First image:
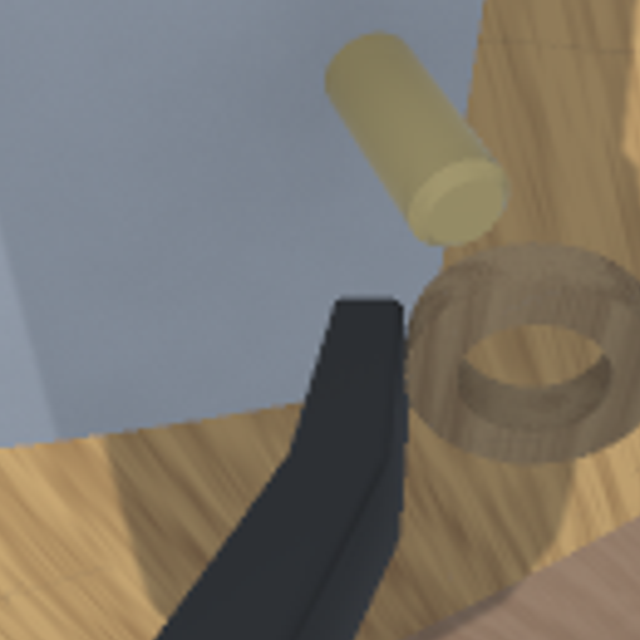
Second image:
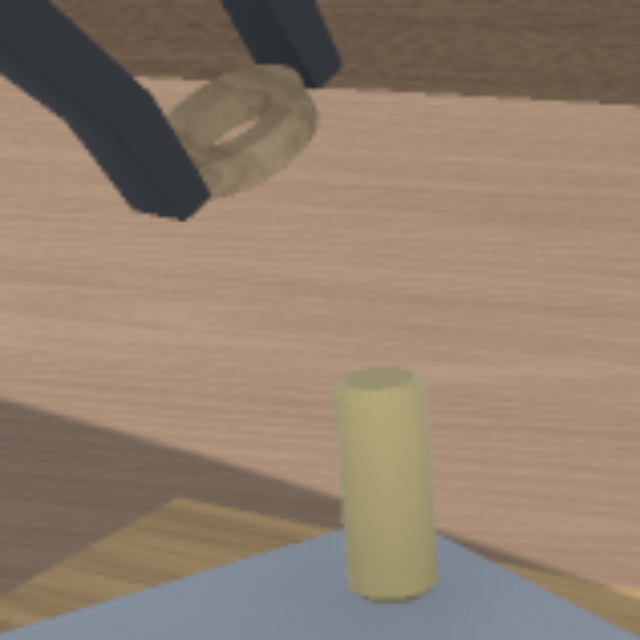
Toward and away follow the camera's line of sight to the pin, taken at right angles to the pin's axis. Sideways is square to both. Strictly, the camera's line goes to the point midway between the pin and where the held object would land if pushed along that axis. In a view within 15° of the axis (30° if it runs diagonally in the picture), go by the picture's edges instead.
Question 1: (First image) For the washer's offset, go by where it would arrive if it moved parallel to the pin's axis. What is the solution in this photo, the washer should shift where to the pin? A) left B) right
B
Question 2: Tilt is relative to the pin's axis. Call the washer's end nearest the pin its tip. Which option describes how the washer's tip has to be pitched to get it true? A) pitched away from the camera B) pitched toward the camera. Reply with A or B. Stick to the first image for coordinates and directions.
B
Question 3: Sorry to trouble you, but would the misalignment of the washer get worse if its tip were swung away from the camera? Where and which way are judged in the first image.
Yes
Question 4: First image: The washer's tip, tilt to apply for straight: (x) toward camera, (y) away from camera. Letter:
x
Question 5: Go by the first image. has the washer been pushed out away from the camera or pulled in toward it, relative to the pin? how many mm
pulled in toward the camera, 17.6 mm
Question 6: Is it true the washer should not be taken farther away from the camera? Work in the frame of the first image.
No
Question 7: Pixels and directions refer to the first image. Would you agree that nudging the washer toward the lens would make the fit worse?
Yes
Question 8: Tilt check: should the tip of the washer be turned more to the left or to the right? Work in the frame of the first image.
left
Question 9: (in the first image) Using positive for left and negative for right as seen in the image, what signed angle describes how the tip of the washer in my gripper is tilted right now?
-22°
